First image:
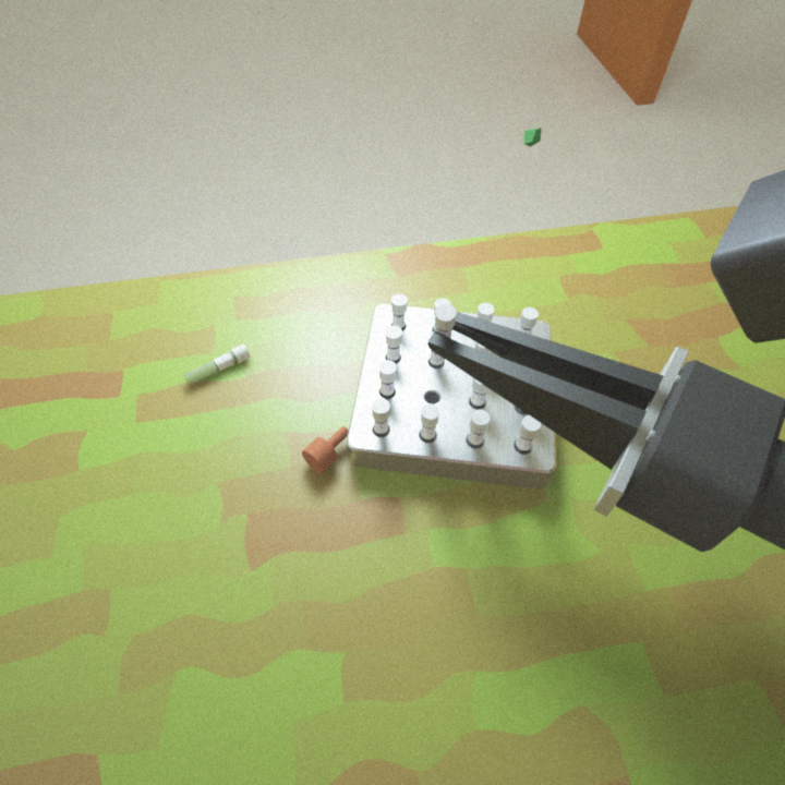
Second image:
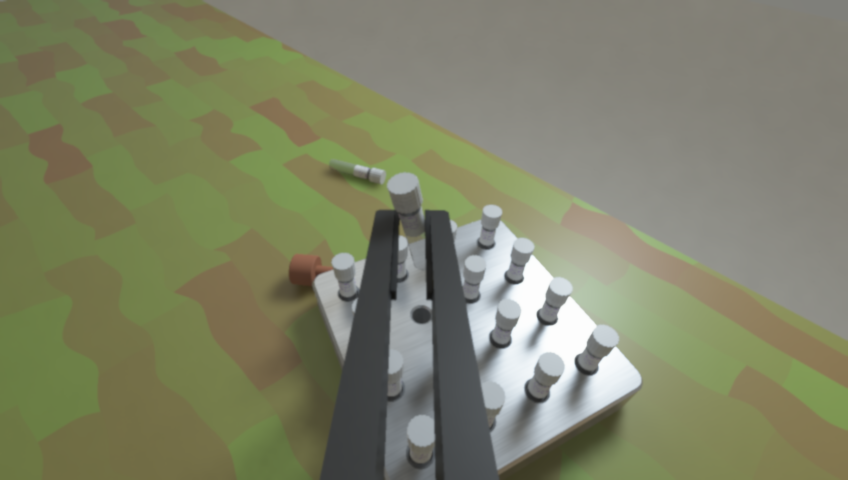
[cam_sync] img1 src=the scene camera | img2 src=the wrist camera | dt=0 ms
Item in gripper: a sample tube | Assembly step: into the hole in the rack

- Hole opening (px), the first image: [432, 396]
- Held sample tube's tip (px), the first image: [442, 355]
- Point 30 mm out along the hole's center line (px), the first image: [435, 365]
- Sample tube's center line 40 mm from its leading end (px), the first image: [445, 315]
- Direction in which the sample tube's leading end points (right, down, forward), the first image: [0.03, 0.43, 0.90]
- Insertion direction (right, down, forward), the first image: [-0.01, 0.60, 0.80]
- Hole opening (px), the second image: [421, 314]
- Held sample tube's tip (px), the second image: [423, 262]
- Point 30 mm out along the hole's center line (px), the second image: [423, 275]
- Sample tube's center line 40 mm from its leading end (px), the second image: [404, 189]
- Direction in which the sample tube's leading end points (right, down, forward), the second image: [0.16, 0.63, 0.76]
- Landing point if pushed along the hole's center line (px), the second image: [421, 320]
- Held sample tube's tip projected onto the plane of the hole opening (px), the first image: [436, 399]
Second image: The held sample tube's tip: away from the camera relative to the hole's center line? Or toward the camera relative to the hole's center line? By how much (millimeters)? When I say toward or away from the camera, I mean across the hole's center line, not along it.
Toward, 3.2 mm
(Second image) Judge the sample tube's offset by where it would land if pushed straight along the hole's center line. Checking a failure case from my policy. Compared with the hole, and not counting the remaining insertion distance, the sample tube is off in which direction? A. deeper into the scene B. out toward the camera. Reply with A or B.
B
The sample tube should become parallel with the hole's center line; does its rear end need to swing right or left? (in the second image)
Right
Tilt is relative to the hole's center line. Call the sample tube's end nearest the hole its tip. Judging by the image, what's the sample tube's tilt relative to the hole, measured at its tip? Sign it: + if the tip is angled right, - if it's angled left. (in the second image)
11°
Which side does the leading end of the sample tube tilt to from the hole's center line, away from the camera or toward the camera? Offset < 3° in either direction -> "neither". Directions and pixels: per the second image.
Away
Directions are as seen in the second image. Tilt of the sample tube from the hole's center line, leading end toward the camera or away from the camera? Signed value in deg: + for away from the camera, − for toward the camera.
4
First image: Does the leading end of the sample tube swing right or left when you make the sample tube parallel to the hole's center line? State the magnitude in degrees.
Left, 1°
